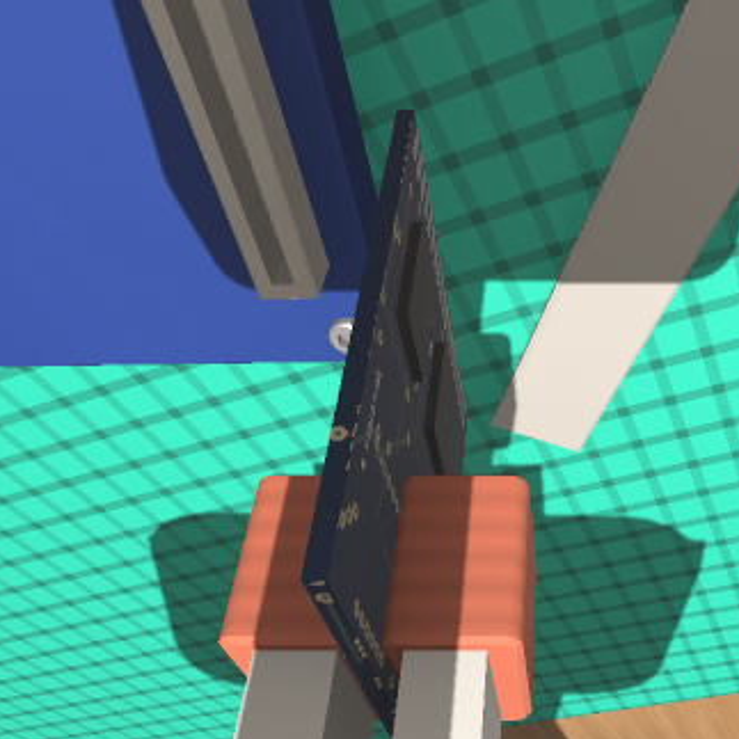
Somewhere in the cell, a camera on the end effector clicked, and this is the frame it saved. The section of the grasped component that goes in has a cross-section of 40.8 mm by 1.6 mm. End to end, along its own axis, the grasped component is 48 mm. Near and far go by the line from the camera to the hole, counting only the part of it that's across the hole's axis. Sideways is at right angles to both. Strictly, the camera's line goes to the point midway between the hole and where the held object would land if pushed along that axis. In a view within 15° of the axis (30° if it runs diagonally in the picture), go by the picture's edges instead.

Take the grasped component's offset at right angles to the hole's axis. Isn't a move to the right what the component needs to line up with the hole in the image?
No
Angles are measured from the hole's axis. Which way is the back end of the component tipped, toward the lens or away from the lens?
Away from the lens
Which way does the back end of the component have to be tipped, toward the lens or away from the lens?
Toward the lens
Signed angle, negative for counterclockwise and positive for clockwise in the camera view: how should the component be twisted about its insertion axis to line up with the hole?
-2.0°
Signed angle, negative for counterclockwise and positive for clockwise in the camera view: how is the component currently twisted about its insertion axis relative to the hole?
2.0°
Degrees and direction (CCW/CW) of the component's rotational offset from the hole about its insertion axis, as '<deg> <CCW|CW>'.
2.0 CW
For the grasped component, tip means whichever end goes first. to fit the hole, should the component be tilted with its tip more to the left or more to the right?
right
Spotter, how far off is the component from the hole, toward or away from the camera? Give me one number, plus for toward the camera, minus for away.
-0.8 mm
